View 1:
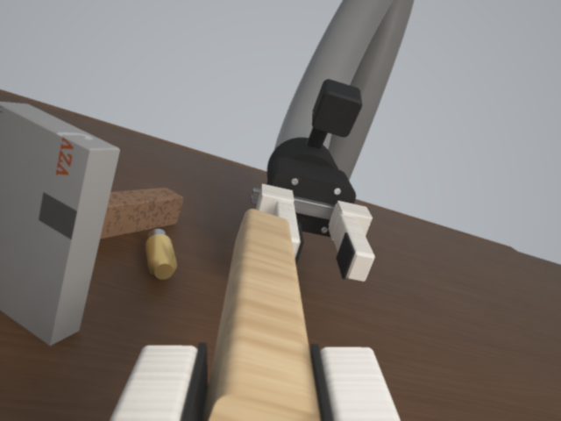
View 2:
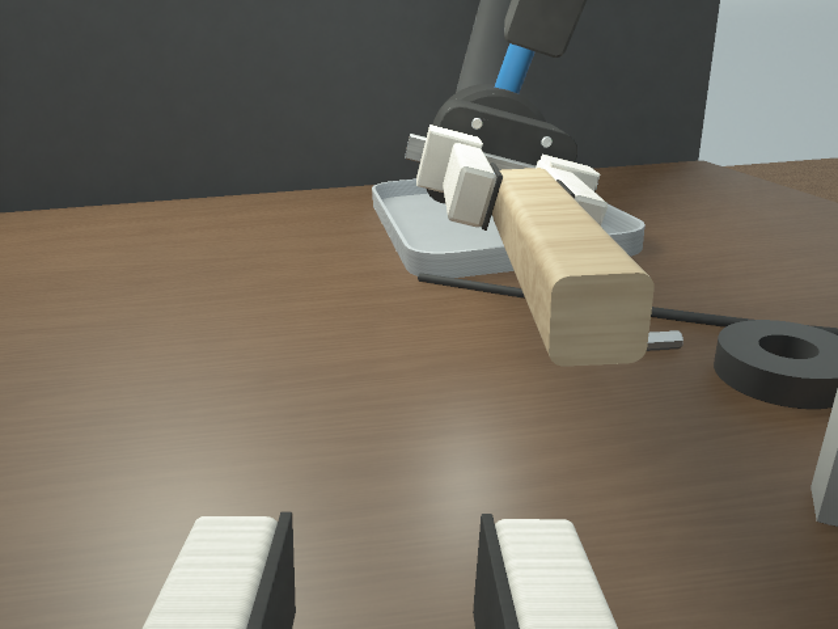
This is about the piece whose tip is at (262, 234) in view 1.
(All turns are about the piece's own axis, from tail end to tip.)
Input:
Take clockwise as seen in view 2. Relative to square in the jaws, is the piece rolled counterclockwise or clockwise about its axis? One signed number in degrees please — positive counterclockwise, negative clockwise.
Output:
17.1

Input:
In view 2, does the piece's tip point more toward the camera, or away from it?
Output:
toward
